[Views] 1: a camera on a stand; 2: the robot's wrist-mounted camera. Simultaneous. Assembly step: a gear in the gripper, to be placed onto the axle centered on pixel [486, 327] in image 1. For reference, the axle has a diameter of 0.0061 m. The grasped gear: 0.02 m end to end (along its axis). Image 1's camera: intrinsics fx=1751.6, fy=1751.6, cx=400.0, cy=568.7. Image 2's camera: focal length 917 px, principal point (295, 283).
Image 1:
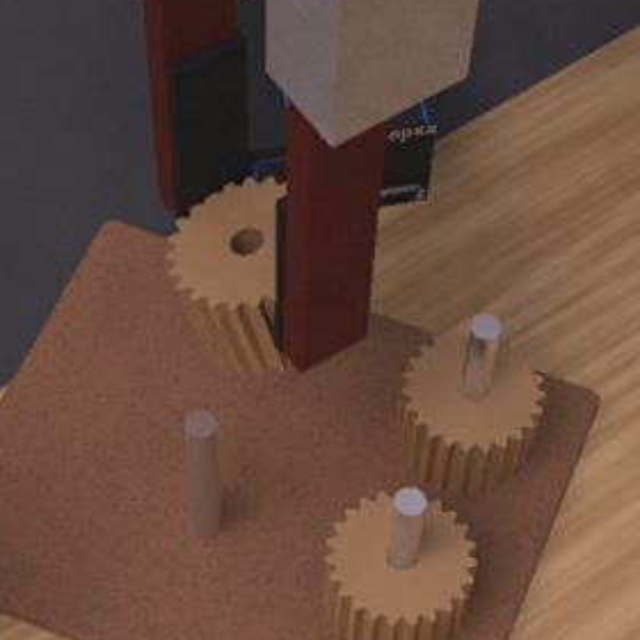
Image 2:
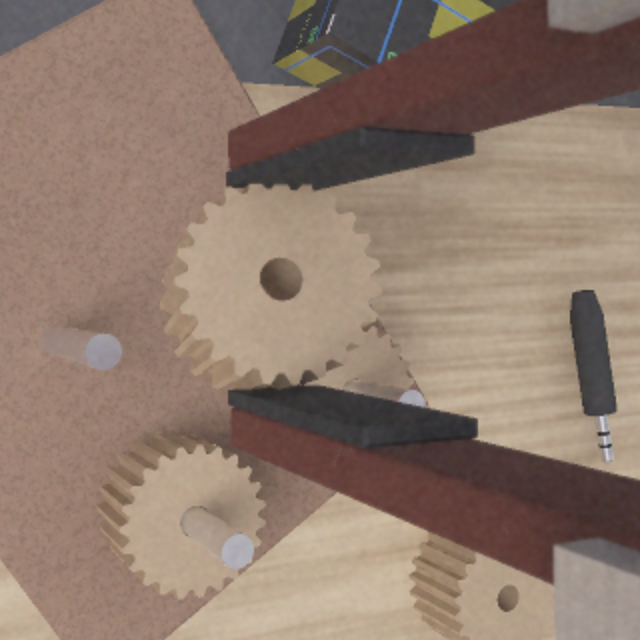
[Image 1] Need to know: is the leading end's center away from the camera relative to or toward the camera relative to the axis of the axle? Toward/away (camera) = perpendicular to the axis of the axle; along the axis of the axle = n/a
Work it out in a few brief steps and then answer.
Image 1: leading end at (273, 308), axle at (486, 327)
Image 2: leading end at (252, 303), axle at (411, 405)
Let g be the gap along the axis, d the offset away from image 1's camera, and s the offset to the right in image 1
s ≈ -41.8 mm
In image 1 it looks -4.5 mm out along the axis: 0.57 g + 0.82 d + 0.09 s = -4.5
In image 2 it looks -11.0 mm across the axis (down is positive): -0.89 d + 0.46 s = -11.0
Solving: g = 12.0 mm, d = -9.2 mm
Answer: toward
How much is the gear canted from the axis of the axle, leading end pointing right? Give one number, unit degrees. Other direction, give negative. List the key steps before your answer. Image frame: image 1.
Leading end at (273, 308)
20 mm back along its center line: (246, 241)
If it were straight, that would be at (274, 245)
The difference has a component of 28.0 px left
At about 5.52 px/mm, that's 28.0 / 5.52 = 5.1 mm
Its tail end leans asin(5.1 / 20) = 15° that way, so its leading end points right
Answer: 15
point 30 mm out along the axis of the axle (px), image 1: (504, 235)
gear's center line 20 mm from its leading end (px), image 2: (281, 279)
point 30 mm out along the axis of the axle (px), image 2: (509, 426)
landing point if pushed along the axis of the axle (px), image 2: (228, 302)
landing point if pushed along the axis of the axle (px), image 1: (273, 342)
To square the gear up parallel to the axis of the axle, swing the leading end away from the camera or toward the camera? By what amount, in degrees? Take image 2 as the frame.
toward, 12°
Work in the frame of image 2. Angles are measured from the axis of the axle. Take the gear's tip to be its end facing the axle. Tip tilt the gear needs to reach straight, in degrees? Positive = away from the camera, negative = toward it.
-12°
